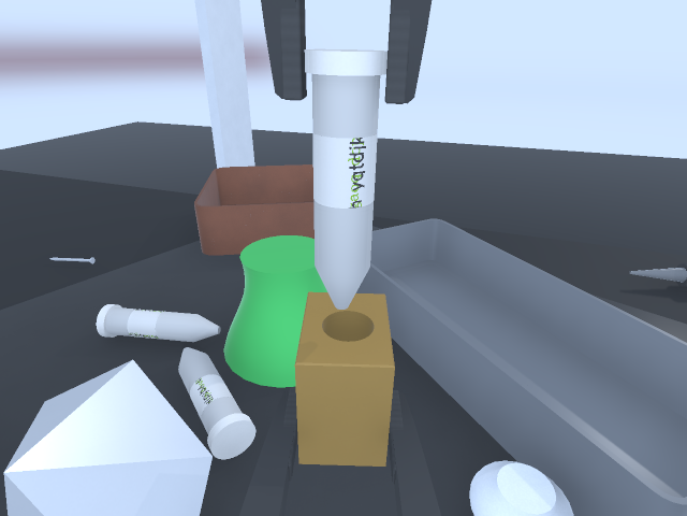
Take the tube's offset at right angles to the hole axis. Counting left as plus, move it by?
-2.4 mm
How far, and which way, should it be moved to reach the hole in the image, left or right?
2.4 mm right
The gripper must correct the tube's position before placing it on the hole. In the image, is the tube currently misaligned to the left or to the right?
To the left
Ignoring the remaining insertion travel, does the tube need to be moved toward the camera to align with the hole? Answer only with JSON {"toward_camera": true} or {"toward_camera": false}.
{"toward_camera": false}
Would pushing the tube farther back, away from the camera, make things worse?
No
